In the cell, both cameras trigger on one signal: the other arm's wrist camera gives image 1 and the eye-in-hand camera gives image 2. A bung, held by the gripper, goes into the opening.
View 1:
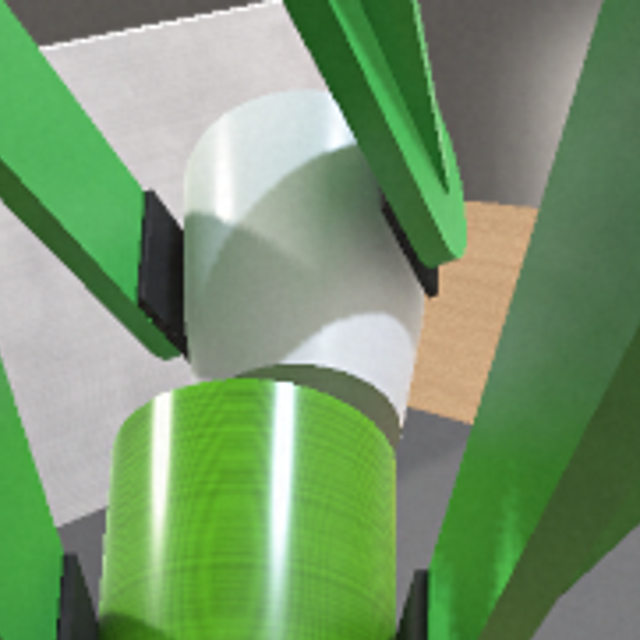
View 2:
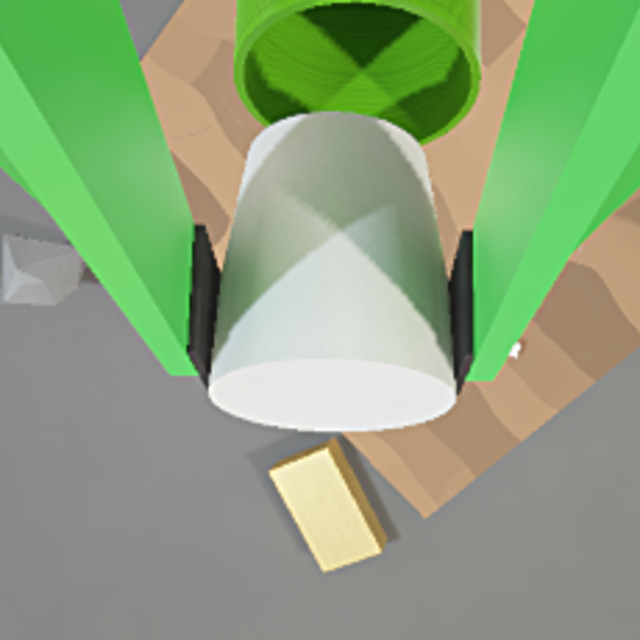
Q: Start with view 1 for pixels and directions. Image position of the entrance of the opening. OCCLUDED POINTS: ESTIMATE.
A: (254, 473)

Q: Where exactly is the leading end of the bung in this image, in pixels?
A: (299, 432)

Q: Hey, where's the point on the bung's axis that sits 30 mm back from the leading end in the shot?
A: (305, 248)

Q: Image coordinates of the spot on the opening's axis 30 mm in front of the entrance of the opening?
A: (263, 279)

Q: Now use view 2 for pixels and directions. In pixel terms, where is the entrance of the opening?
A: (357, 86)

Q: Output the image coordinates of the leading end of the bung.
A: (337, 166)

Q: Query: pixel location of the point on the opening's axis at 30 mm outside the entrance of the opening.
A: (355, 273)

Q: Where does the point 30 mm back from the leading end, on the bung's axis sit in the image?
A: (334, 351)

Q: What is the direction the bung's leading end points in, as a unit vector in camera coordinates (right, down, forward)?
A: [0.01, -0.98, 0.20]

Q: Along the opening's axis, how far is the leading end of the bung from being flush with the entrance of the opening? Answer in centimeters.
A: 0.93 cm

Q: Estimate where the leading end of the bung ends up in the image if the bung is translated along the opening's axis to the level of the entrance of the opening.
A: (338, 112)

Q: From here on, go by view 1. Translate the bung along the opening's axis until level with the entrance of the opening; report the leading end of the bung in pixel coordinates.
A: (297, 493)

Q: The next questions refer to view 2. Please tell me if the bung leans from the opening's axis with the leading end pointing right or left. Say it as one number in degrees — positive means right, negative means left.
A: 0

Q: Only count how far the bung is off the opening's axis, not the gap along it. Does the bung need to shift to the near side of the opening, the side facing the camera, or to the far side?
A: near

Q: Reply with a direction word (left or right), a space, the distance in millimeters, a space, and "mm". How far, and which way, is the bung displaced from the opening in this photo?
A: left 2.9 mm

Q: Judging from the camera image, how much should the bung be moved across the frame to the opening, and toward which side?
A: 2.9 mm toward the right

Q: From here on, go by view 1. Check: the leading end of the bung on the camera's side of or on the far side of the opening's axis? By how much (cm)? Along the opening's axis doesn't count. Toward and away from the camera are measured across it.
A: far side, 0.41 cm

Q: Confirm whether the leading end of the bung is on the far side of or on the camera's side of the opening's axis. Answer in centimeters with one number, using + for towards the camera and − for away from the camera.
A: -0.41
